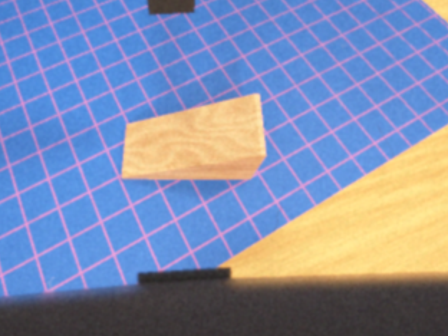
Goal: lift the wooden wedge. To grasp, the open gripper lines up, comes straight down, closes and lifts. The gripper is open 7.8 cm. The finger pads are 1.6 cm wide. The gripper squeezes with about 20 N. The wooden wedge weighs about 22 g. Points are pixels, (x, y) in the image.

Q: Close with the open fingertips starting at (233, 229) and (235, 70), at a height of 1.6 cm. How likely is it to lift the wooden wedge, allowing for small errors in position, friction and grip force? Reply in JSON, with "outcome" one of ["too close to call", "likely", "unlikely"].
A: {"outcome": "likely"}
